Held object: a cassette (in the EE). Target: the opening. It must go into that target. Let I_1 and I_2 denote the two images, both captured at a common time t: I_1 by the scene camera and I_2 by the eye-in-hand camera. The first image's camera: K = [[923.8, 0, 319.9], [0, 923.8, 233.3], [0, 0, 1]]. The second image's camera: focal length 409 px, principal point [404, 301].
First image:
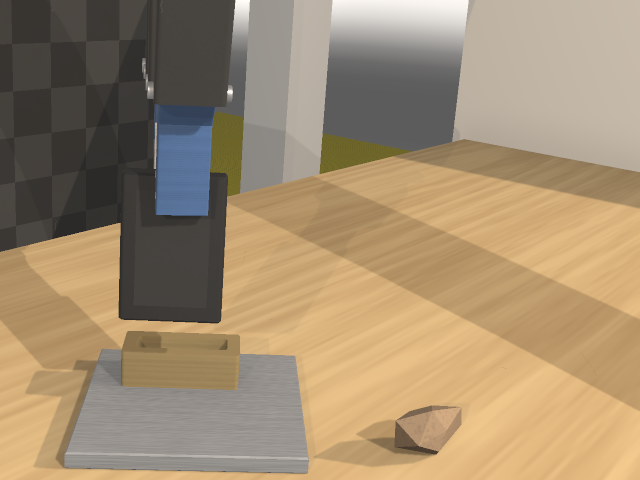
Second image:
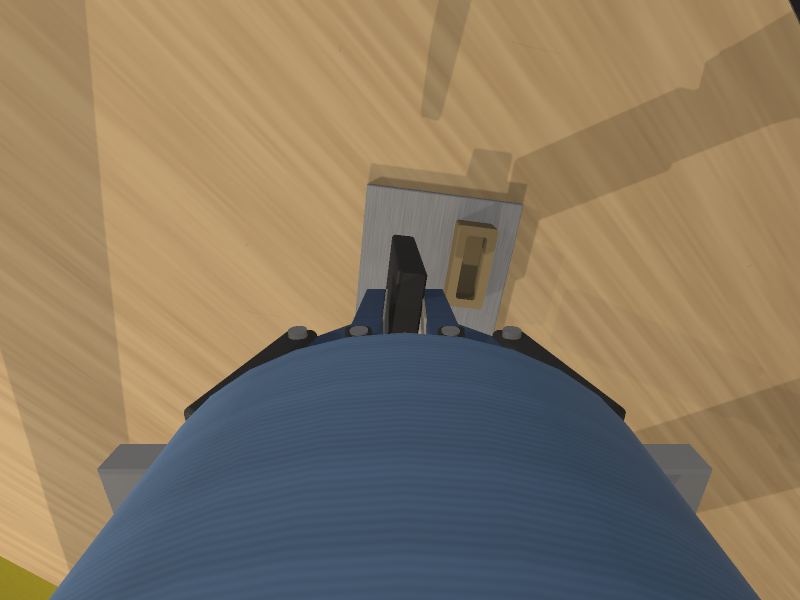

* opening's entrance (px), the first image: [182, 343]
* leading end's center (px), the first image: [170, 317]
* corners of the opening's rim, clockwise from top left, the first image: [138, 335], [227, 339], [227, 350], [135, 347]
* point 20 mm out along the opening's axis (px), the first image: [184, 290]
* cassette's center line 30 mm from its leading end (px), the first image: [174, 223]
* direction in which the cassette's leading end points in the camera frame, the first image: [-0.07, 0.97, 0.22]
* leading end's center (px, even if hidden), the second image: [398, 271]
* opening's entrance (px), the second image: [471, 269]
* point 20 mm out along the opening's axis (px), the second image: [478, 283]
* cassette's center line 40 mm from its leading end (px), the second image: [405, 310]
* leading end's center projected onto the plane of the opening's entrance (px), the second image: [399, 255]
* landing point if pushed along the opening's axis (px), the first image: [168, 387]

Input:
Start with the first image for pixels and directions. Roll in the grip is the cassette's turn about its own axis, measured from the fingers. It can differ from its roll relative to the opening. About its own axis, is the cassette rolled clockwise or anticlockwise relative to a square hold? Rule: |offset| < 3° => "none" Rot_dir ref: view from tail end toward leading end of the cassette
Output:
clockwise

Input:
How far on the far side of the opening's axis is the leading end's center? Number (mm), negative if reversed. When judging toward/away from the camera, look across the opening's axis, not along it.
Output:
-35

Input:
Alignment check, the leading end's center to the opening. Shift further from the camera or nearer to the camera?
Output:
further

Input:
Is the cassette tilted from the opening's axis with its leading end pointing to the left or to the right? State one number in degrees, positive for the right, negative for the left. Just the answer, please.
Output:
0

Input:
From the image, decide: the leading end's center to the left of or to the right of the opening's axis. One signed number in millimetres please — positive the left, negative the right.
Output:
4

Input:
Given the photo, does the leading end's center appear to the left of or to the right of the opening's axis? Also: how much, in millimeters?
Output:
left, 4 mm

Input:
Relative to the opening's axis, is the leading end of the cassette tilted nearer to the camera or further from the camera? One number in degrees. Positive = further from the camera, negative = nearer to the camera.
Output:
-4

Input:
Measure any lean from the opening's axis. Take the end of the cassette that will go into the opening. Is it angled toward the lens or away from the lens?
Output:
Toward the lens

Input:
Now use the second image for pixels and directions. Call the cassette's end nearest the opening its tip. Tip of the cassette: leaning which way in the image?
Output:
Left

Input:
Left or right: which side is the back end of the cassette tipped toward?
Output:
Right
